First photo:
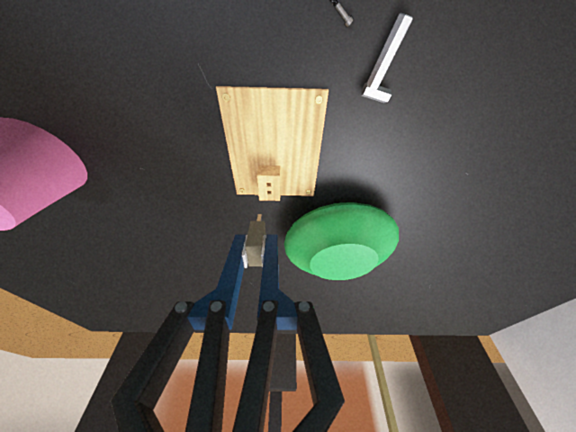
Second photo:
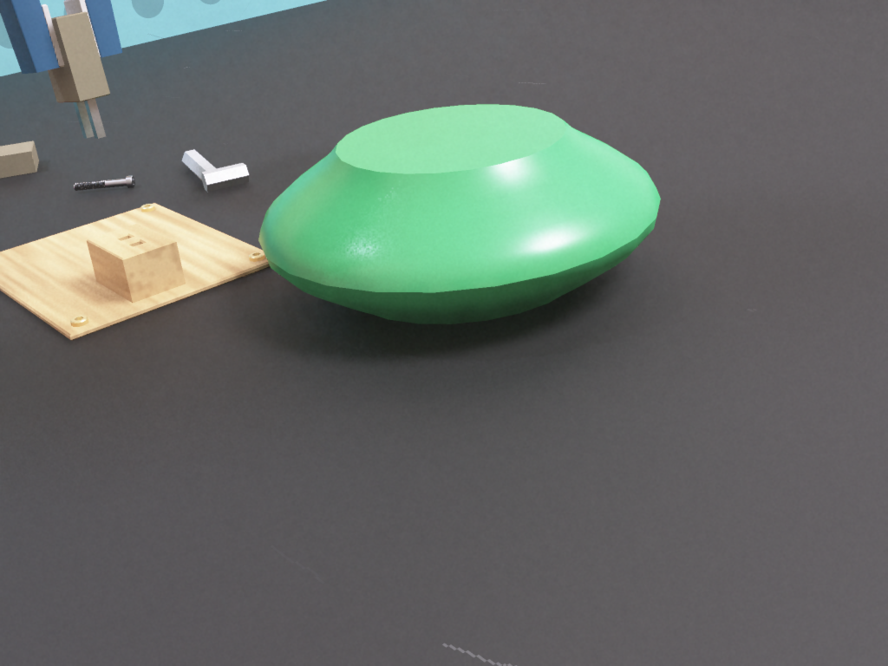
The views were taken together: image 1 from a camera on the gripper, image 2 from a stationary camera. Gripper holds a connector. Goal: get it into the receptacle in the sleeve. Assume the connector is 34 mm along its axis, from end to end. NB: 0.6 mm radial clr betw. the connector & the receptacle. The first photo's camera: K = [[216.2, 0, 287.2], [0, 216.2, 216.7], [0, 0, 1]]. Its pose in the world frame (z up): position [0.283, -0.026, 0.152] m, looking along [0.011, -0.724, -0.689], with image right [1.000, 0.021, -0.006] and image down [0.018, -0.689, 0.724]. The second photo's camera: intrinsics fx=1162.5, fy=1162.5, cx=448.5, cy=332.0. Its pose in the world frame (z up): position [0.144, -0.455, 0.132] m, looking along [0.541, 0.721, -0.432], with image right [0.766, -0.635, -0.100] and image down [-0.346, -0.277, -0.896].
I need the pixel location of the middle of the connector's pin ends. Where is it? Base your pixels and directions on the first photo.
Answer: (260, 220)
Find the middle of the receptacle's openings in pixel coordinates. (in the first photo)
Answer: (269, 188)
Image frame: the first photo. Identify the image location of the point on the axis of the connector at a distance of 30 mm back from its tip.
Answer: (255, 252)
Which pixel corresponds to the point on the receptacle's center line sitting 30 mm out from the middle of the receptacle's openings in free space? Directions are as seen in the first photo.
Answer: (266, 215)
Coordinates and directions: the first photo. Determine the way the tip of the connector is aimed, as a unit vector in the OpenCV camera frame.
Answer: [0.00, -0.62, 0.78]
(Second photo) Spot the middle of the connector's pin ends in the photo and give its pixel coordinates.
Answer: (94, 137)
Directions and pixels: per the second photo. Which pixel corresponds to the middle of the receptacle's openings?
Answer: (130, 239)
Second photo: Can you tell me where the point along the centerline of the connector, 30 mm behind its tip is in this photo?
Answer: (63, 30)
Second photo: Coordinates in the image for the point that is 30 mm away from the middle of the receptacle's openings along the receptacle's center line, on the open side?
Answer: (107, 143)
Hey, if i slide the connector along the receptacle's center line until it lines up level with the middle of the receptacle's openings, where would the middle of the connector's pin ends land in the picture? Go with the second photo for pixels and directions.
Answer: (120, 244)
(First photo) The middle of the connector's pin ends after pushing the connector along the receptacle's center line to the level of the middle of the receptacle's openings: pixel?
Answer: (264, 190)
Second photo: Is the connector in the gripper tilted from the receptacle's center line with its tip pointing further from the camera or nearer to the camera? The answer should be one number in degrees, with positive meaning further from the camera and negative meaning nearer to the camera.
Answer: -8
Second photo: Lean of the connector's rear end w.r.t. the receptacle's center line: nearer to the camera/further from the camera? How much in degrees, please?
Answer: further, 8 deg
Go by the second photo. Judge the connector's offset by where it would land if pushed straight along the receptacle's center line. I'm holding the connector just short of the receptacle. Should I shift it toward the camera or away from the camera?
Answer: I should shift it away from the camera.
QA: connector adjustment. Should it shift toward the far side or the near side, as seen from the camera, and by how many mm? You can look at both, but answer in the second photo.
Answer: Far side, 2.6 mm
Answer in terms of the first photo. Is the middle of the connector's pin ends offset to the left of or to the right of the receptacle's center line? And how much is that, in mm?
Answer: left, 3.7 mm
